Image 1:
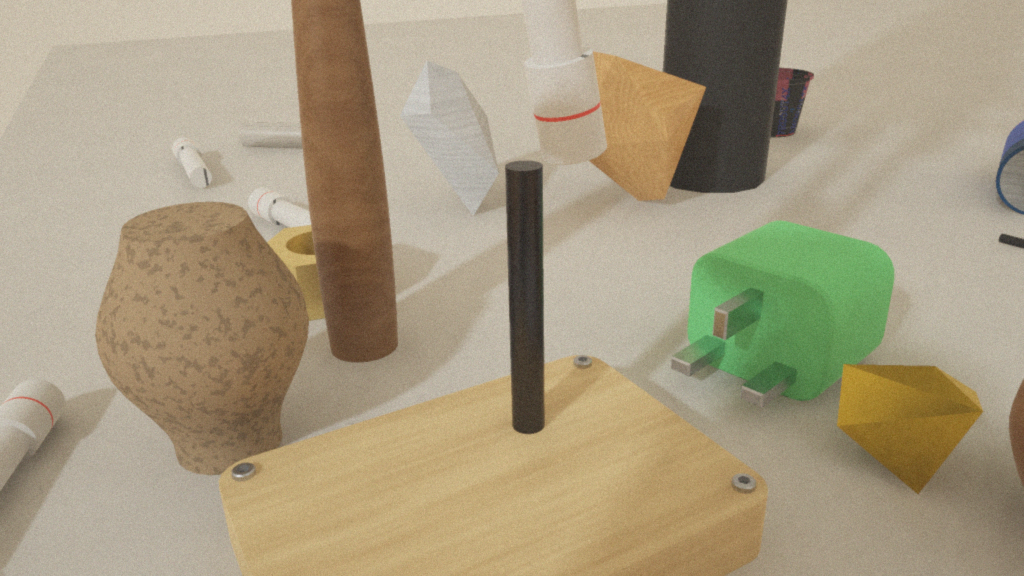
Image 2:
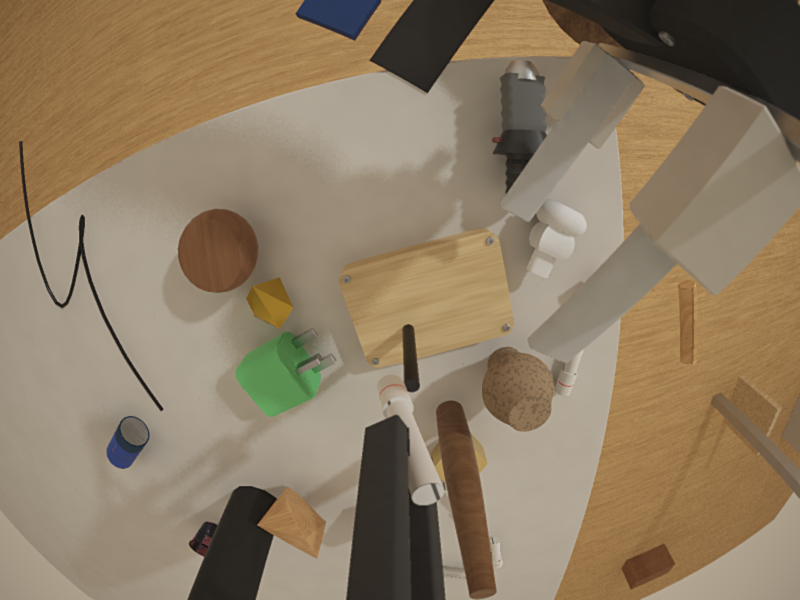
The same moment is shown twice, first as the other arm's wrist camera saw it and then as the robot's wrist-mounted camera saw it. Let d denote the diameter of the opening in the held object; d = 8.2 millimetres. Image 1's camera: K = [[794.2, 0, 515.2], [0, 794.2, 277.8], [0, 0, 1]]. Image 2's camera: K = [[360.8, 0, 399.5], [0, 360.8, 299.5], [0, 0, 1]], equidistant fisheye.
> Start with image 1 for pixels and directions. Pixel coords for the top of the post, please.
(523, 165)
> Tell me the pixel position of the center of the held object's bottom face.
(574, 152)
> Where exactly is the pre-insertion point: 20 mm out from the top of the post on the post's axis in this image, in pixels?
(522, 62)
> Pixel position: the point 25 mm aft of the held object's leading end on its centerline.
(552, 25)
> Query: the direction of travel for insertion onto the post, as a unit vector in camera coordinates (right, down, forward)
[0.02, 0.91, 0.41]
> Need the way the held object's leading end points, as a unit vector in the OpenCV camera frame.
[0.20, 0.85, 0.48]
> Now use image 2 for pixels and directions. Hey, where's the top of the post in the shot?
(411, 386)
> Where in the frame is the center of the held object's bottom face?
(390, 386)
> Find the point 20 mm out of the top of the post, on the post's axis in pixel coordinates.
(413, 412)
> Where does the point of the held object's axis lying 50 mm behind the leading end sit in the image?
(415, 459)
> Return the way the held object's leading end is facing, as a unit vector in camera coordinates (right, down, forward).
[-0.20, -0.31, 0.93]
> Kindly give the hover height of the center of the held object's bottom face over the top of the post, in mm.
2 mm
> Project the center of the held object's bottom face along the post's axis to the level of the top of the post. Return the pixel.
(390, 383)
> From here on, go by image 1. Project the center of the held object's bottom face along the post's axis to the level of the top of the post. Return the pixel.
(574, 162)
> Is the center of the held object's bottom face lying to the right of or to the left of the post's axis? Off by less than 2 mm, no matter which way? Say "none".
right
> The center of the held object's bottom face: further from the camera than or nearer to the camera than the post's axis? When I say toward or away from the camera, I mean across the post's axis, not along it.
further
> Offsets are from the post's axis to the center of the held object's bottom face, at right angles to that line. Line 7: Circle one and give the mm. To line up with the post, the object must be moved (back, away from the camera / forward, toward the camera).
Forward, toward the camera, 2 mm
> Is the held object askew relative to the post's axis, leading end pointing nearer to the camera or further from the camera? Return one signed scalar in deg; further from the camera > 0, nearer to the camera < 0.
6
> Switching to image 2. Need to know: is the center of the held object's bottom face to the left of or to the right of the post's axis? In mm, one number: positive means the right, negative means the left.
-10
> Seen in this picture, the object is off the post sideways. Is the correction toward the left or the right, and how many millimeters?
Toward the right, 10 mm
